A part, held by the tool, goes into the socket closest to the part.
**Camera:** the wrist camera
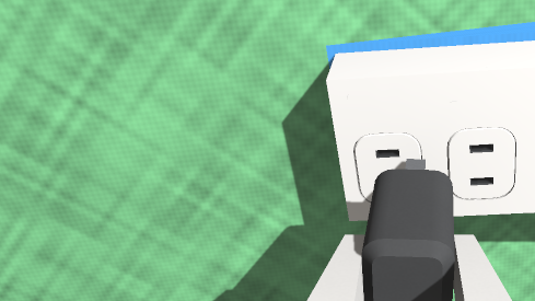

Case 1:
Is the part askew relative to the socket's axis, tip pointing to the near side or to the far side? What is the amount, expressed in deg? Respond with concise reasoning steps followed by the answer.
If it were straight, the part would be seen about 32° from end-on
It's seen about 32° from end-on
Its back end leans 32 - 32 = 0°
=> 0°
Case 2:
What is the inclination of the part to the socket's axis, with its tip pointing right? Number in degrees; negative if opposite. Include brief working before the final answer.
Tip at (415, 176)
50 mm back along its center line: (408, 277)
If it were straight, that would be at (413, 278)
The difference has a component of 5.0 px left
At about 3.81 px/mm, that's 5.0 / 3.81 = 1.3 mm
Its back end leans asin(1.3 / 50) = 1° that way, so its tip points right
=> 1
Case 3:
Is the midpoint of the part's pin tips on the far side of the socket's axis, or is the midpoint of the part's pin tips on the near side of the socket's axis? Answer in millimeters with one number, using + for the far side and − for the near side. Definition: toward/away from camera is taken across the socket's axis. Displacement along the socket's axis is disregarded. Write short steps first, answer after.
Tip at (415, 176), socket at (389, 170)
Gap along the axis ≈ 1.5 mm
Pushed straight in, it lands at (415, 174)
Its miss has a component of 2.9 px to the far side
Scale that way ≈ 2.54 px/mm
Offset = 2.9 / 2.54 = 1.1 mm
=> 1.1
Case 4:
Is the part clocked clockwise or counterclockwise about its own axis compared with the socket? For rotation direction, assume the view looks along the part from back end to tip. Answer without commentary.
Clockwise
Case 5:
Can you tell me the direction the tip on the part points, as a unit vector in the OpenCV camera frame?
[0.05, -0.55, 0.83]
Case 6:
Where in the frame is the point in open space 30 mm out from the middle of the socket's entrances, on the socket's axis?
(384, 223)
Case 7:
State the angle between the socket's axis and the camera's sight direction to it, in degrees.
32°
